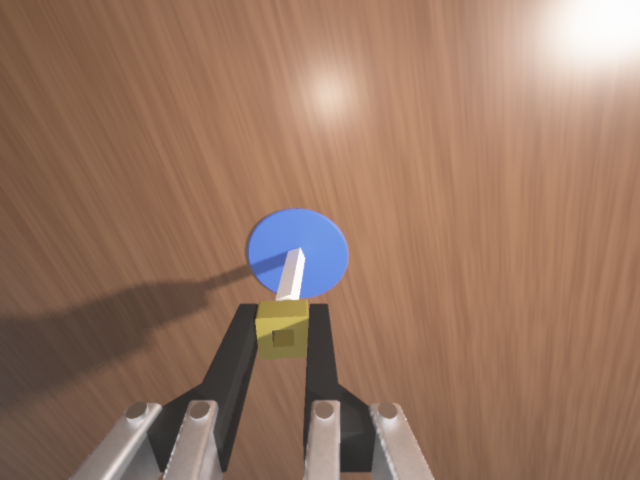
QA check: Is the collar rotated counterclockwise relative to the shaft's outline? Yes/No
No

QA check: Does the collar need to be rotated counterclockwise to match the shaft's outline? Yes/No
Yes

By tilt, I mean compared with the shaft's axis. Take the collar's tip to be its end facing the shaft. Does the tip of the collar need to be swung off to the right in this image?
Yes.

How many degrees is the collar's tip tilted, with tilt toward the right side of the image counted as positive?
-5°

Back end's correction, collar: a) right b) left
b
